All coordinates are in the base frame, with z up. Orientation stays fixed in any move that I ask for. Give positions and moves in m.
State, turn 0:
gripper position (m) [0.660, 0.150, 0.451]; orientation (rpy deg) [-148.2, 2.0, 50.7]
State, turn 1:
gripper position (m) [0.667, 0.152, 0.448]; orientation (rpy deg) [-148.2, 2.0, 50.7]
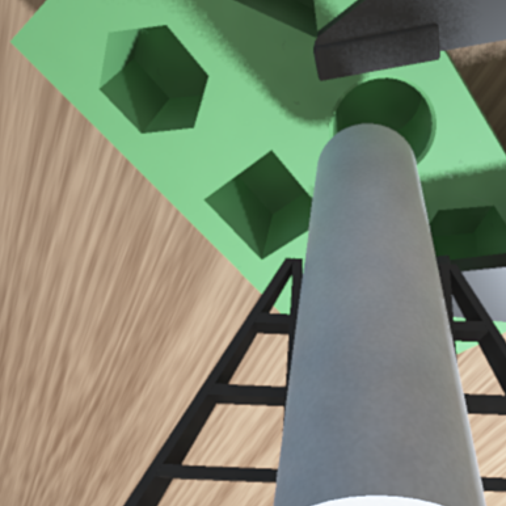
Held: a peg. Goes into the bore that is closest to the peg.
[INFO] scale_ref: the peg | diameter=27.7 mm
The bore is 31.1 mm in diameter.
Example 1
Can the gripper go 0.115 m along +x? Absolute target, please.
[0.782, 0.152, 0.448]
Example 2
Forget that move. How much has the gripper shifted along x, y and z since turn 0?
[0.007, 0.002, -0.003]
